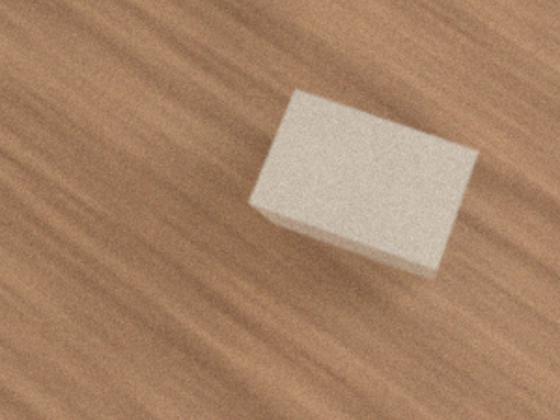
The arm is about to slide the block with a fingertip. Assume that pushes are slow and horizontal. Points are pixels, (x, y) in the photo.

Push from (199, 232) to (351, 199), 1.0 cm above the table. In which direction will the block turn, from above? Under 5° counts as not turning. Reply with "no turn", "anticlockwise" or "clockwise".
no turn
